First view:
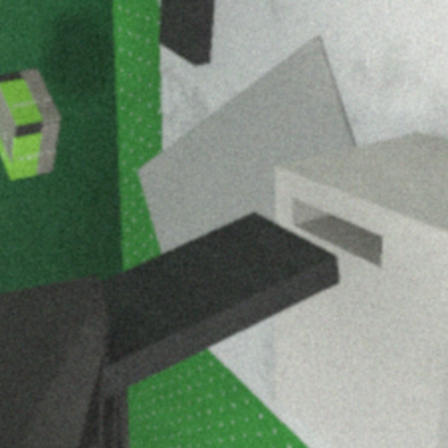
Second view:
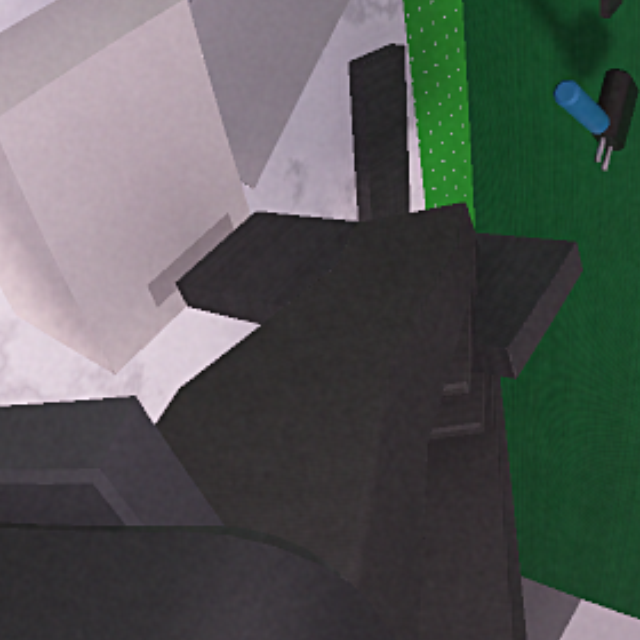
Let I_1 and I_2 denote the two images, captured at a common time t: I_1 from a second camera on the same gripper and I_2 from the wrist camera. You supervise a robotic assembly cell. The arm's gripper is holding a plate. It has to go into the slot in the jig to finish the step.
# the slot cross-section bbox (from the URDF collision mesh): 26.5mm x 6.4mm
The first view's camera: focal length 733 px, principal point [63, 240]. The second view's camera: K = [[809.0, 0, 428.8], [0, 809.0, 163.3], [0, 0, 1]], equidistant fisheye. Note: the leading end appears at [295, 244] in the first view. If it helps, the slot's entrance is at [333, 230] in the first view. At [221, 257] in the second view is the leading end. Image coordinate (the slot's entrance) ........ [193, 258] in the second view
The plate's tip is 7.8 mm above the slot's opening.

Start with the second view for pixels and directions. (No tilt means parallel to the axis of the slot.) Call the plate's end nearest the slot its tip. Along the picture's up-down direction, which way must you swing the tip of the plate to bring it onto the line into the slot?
Upward

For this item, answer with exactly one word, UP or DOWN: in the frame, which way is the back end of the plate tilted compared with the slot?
UP

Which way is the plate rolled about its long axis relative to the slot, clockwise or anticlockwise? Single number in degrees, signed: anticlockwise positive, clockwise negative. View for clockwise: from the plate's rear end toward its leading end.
-1

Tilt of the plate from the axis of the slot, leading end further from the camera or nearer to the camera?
further

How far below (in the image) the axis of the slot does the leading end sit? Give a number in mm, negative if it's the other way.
-2.5

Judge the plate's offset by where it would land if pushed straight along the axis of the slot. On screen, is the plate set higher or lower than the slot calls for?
higher

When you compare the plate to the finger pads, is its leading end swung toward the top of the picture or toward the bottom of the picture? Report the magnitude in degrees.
0°
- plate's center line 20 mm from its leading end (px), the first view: [209, 284]
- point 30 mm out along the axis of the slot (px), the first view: [202, 266]
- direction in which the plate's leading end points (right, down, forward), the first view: [0.90, -0.39, 0.21]
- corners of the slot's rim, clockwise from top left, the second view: [147, 285], [228, 212], [235, 234], [157, 307]
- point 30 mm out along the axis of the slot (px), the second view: [299, 298]
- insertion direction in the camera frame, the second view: [-0.86, -0.19, 0.48]
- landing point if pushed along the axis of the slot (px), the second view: [196, 247]
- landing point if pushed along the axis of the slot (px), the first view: [327, 235]
